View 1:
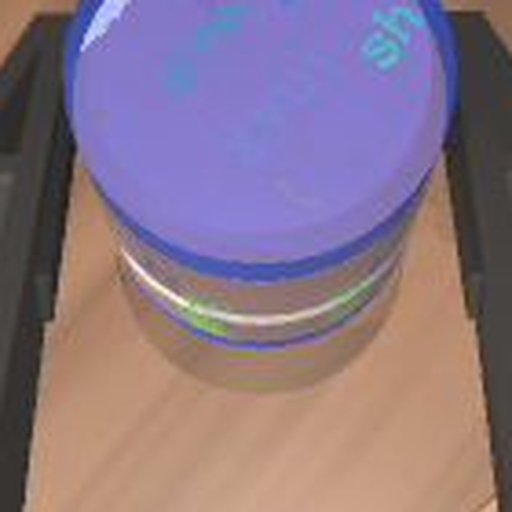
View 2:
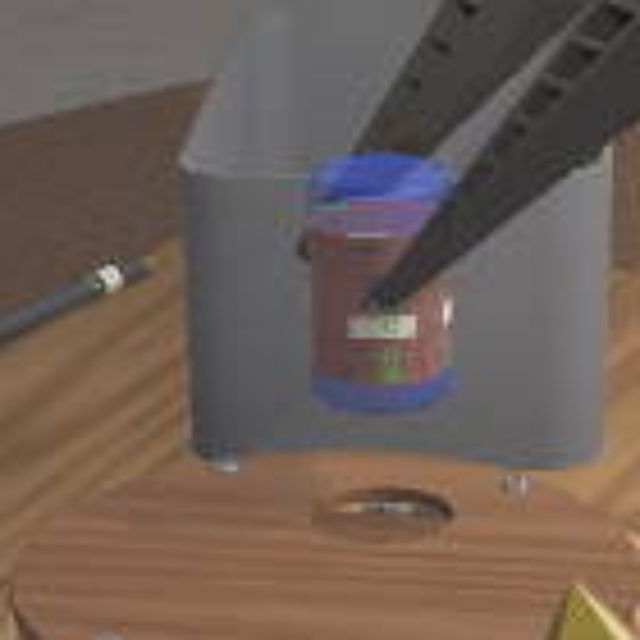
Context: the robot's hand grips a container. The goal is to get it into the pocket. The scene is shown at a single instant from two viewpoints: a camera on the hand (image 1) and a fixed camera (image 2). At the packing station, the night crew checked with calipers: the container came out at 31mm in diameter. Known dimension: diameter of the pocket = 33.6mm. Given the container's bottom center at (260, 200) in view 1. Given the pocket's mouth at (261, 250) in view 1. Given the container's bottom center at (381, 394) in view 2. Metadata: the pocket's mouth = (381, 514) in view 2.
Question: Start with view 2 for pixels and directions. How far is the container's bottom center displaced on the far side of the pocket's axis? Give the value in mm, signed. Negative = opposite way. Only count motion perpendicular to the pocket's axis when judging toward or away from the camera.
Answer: 0.1

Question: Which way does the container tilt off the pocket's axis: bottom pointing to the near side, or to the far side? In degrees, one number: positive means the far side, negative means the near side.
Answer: 0
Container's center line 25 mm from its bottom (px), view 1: (259, 141)
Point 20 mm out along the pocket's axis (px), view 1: (260, 215)
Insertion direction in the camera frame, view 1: [0.00, 0.30, 0.95]
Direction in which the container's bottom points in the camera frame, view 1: [0.00, 0.30, 0.95]
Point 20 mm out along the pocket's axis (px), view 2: (380, 431)
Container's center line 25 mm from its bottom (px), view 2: (380, 285)
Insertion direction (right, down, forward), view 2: [0.03, 0.86, 0.51]
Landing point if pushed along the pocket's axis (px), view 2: (382, 514)
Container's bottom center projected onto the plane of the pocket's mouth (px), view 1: (260, 253)
